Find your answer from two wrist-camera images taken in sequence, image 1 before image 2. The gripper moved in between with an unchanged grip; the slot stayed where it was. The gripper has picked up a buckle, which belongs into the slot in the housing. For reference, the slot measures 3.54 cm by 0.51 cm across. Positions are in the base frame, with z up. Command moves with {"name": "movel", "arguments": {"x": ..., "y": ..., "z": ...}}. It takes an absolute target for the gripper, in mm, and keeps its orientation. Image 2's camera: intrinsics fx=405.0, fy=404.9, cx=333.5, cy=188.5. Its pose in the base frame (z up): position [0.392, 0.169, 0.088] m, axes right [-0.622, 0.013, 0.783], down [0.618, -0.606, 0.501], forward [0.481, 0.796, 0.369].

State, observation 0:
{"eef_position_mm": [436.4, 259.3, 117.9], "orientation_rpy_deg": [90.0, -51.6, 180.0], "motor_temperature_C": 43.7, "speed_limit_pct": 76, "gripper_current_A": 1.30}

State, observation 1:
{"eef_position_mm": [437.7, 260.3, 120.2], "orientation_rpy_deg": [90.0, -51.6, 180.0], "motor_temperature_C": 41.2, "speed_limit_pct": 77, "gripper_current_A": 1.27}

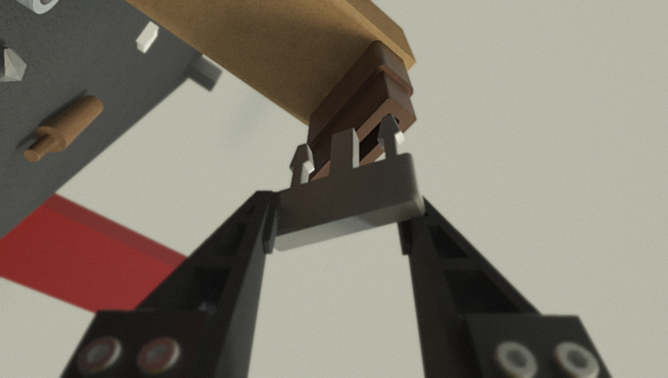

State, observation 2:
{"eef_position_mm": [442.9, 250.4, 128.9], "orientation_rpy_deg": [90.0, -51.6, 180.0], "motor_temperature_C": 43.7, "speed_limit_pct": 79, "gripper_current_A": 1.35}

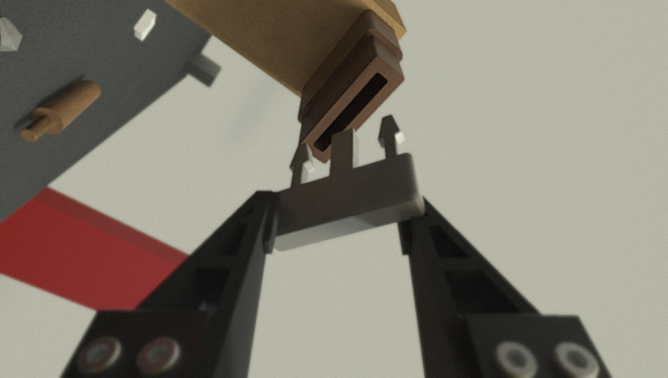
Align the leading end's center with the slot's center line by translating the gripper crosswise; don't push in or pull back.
{"name": "movel", "arguments": {"x": 443.9, "y": 250.4, "z": 131.2}}
